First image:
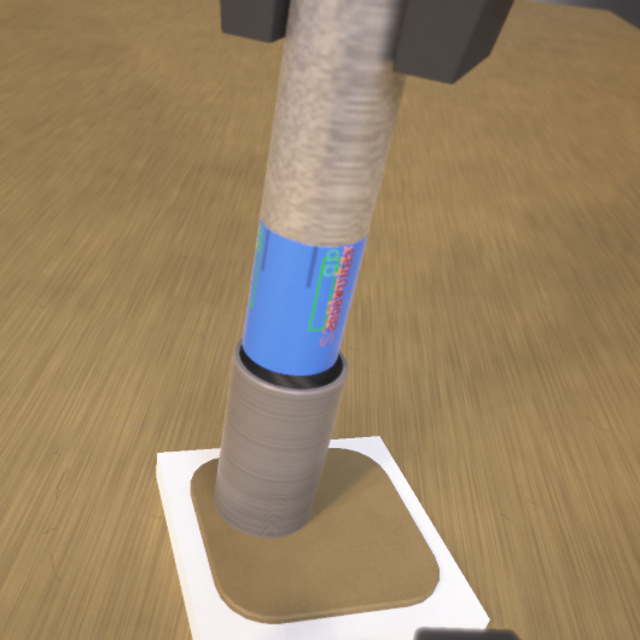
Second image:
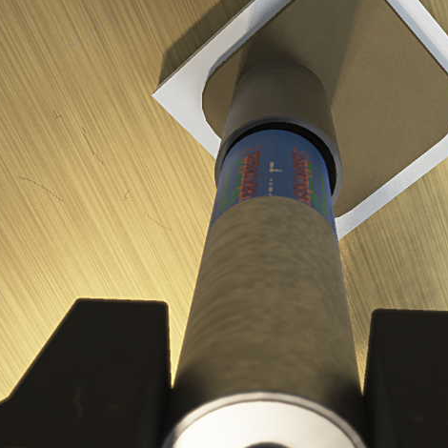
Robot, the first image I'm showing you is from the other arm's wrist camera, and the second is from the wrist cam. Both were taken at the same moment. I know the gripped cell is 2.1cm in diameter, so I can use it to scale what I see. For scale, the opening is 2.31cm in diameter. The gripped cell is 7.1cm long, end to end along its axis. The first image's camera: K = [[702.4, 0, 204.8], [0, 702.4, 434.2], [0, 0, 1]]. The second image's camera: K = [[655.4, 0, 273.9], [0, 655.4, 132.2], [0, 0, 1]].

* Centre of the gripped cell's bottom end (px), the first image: [289, 348]
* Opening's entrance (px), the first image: [291, 357]
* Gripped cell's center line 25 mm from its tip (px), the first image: [310, 242]
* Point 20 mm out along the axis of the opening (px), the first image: [307, 275]
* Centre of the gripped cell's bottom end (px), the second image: [274, 179]
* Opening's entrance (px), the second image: [278, 176]
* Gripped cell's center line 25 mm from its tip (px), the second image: [272, 243]
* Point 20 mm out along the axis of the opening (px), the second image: [277, 224]
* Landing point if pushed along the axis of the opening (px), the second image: [274, 175]
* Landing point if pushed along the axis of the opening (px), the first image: [288, 355]
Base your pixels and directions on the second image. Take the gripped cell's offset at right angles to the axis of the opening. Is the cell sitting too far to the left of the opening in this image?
Yes
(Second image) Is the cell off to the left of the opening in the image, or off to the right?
It's off to the left.
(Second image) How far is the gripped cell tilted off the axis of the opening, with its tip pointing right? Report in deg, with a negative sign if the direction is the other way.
0
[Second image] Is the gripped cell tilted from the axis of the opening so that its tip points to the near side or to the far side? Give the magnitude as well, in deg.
0 deg
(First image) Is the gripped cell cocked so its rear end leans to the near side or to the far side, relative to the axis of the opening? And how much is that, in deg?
0 deg
